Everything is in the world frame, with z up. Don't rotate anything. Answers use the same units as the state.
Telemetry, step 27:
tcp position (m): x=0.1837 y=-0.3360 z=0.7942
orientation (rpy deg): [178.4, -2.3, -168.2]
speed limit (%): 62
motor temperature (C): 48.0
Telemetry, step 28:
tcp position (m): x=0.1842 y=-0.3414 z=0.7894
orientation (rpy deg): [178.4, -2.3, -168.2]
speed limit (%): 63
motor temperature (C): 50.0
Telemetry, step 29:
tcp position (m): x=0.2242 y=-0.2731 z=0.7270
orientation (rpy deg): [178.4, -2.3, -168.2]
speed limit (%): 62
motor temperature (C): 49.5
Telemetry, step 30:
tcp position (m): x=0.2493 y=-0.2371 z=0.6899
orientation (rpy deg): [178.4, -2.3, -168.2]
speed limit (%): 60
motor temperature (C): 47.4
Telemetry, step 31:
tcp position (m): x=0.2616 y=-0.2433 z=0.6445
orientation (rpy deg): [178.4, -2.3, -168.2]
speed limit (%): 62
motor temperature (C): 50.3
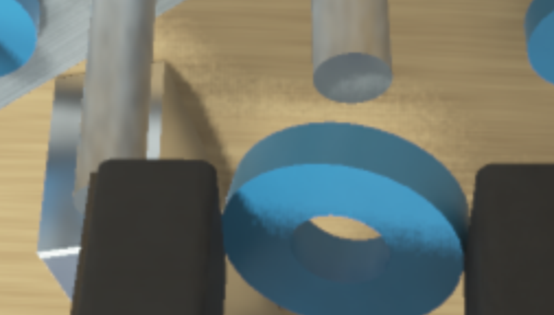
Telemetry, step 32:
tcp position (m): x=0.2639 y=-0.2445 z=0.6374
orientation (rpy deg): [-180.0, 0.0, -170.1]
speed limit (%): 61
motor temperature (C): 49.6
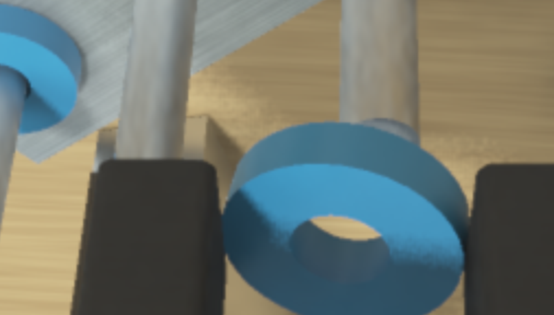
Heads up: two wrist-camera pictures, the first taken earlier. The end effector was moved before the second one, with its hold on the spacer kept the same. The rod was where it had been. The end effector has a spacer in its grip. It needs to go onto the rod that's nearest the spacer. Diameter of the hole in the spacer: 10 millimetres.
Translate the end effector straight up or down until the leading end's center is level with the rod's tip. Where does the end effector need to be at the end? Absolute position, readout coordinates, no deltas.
x=0.2639 y=-0.2445 z=0.6276
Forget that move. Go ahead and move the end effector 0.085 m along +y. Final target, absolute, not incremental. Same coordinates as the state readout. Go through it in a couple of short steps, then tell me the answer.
Now at x=0.2639 y=-0.2445 z=0.6374
Move by x=0.0000 y=0.0850 z=0.0000
x: 0.2639 + 0.0000 = 0.2639
y: -0.2445 + 0.0850 = -0.1595
z: 0.6374 + 0.0000 = 0.6374
Final answer: x=0.2639 y=-0.1595 z=0.6374
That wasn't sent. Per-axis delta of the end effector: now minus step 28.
x=0.0797 y=0.0969 z=-0.1520
